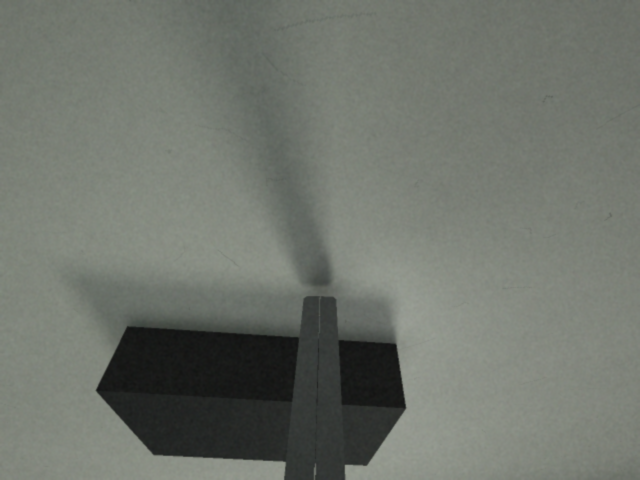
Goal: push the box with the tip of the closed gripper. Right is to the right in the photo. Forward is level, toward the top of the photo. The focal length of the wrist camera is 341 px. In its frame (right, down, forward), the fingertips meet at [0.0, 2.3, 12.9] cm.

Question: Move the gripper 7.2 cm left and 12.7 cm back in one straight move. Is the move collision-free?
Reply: No.

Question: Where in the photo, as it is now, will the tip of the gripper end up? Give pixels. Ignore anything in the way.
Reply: [207, 417]
